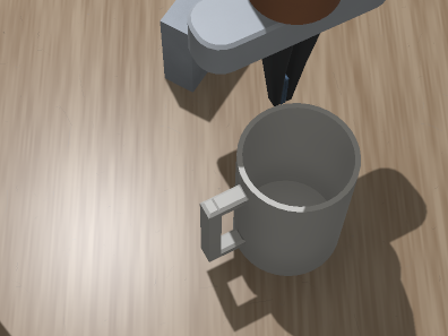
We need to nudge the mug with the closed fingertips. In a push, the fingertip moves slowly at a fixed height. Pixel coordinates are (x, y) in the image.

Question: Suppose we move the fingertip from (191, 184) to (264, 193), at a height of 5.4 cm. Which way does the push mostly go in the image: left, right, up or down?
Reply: right

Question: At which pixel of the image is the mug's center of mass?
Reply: (283, 202)

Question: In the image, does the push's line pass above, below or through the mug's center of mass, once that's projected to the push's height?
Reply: Through it

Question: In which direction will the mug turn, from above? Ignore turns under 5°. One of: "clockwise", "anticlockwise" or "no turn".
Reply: no turn
